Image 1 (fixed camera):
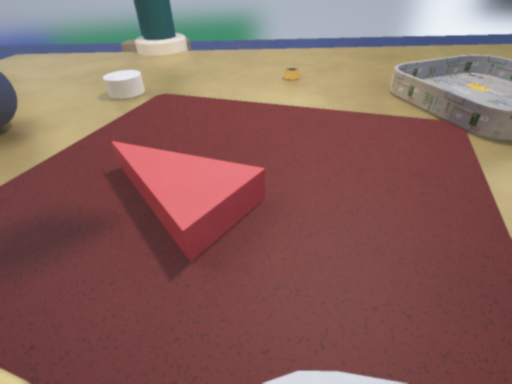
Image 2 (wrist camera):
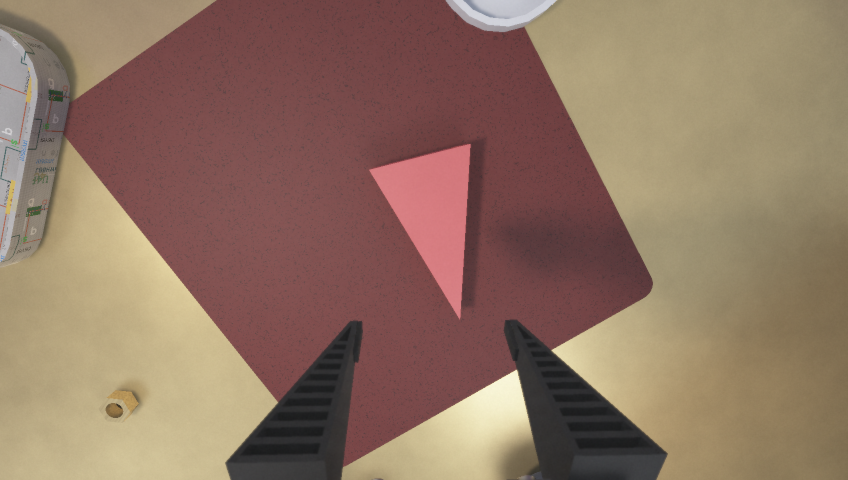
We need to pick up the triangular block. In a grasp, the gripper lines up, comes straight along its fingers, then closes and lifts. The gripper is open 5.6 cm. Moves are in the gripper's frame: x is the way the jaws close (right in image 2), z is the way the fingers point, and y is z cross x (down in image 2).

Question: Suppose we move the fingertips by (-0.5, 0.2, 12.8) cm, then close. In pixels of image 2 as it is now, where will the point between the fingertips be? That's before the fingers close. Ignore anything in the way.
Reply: (415, 203)

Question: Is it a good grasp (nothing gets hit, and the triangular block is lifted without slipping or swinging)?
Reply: No
